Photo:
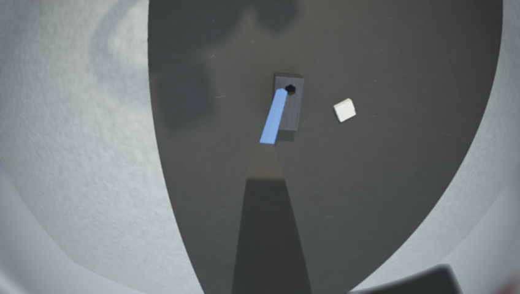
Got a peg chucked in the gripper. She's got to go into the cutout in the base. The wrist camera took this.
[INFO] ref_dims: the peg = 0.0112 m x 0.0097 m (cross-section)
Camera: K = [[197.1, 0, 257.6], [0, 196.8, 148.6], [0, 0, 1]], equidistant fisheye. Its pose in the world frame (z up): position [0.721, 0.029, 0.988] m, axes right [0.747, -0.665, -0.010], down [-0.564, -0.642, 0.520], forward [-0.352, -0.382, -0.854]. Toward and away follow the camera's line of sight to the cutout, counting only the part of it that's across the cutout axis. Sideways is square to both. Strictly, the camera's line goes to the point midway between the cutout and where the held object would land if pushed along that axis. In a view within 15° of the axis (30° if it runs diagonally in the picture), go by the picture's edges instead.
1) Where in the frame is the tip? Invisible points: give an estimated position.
(281, 92)

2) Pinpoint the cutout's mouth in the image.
(290, 90)

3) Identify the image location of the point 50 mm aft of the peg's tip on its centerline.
(270, 131)

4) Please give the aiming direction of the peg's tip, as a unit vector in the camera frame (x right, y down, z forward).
[0.25, -0.77, 0.58]

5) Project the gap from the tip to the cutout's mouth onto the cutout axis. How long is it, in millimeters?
Can't tell exactly from this far: roughly 13 to 34 mm. A closer look would help.

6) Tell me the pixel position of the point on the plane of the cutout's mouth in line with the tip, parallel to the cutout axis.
(279, 88)

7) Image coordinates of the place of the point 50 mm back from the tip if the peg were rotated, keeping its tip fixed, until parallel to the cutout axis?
(288, 111)

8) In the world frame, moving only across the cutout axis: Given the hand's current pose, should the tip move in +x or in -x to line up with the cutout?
+x

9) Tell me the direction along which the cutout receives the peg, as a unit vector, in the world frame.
[0.00, 0.00, -1.00]

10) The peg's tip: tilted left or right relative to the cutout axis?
right

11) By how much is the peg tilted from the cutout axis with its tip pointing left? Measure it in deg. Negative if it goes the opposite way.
-22

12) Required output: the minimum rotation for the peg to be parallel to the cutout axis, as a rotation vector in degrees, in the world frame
[-6, 25, 0]

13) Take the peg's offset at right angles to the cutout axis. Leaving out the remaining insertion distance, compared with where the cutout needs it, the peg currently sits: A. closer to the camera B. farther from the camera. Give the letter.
A

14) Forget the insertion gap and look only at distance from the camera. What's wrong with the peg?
Too close to the camera.

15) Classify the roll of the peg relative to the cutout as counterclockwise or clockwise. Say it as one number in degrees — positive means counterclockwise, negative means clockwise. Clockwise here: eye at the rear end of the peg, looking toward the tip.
-3

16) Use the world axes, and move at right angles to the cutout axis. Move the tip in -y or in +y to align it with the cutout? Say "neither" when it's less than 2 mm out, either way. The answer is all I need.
-y

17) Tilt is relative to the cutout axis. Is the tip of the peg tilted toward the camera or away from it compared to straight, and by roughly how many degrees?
Toward the camera, 13°

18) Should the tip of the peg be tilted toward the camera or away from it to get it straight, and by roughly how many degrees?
Away from the camera, 13°
